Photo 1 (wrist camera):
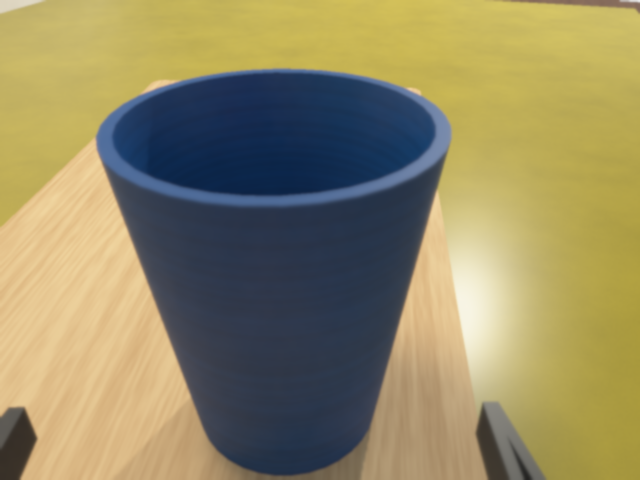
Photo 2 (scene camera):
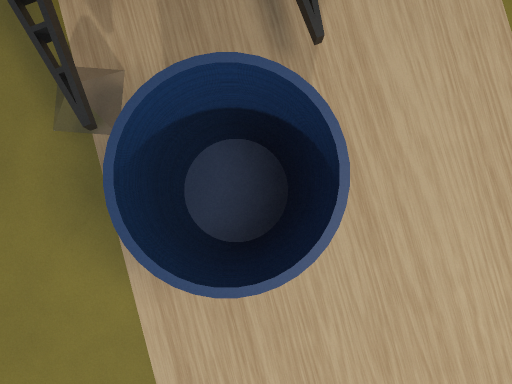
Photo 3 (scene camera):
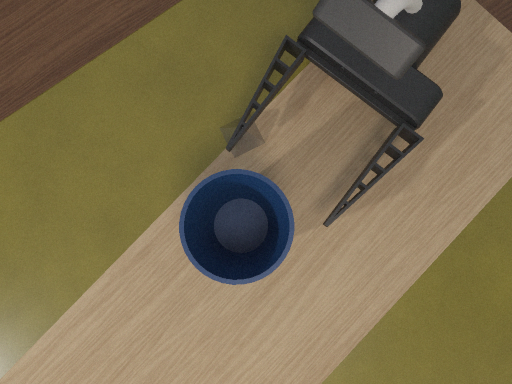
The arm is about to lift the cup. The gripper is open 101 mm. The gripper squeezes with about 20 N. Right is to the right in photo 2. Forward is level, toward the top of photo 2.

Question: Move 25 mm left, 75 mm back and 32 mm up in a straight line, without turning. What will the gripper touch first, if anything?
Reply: The cup
